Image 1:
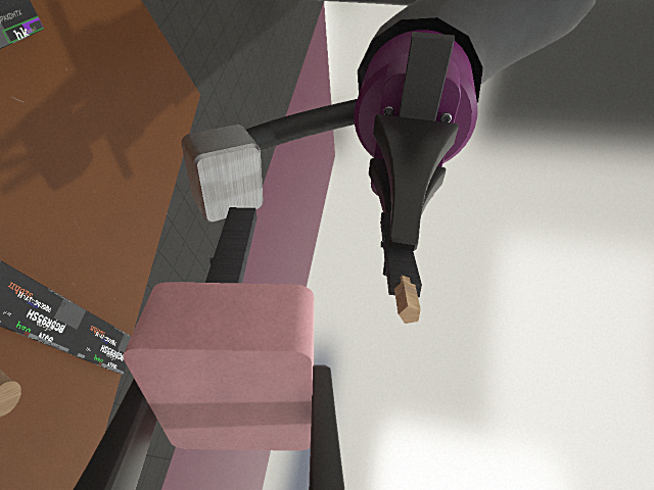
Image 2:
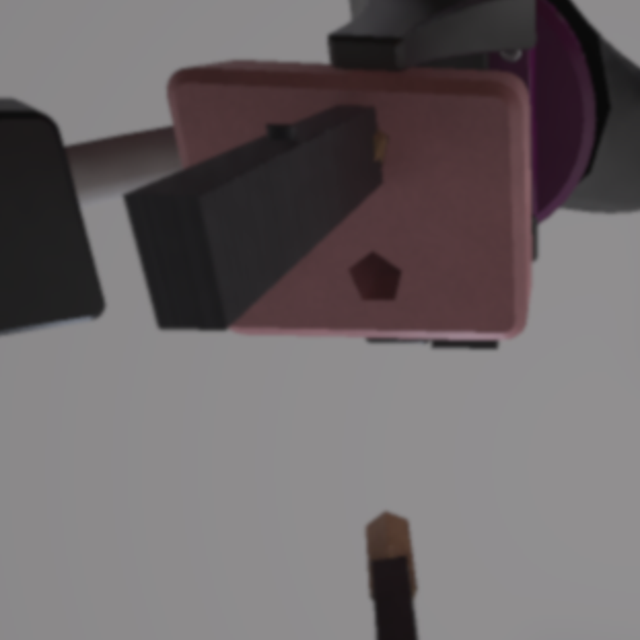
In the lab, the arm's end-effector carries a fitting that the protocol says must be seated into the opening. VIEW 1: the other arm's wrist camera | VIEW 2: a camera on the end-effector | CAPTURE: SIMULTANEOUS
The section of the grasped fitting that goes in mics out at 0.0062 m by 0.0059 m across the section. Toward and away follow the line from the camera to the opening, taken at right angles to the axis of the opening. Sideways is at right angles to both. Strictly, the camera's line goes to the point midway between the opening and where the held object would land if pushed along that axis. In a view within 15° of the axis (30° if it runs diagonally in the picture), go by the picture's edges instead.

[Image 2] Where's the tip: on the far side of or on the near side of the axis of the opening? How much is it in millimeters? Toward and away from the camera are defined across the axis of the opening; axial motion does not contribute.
Far side, 31.1 mm
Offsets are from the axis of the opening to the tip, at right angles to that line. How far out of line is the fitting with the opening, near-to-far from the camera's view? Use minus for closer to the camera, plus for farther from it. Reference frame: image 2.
+31.1 mm
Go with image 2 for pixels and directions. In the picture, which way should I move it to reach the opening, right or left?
left
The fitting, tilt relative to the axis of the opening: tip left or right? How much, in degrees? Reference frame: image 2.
Left, 14°
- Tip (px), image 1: (410, 315)
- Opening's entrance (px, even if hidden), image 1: (276, 342)
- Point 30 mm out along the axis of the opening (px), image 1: (286, 260)
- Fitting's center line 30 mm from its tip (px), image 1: (399, 260)
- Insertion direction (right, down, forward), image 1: [0.00, 0.66, -0.75]
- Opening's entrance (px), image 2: (376, 278)
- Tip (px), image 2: (387, 526)
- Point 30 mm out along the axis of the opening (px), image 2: (314, 363)
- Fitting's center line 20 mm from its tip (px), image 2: (396, 621)
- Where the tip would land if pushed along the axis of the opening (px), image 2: (399, 493)
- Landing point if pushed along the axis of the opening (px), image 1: (415, 344)
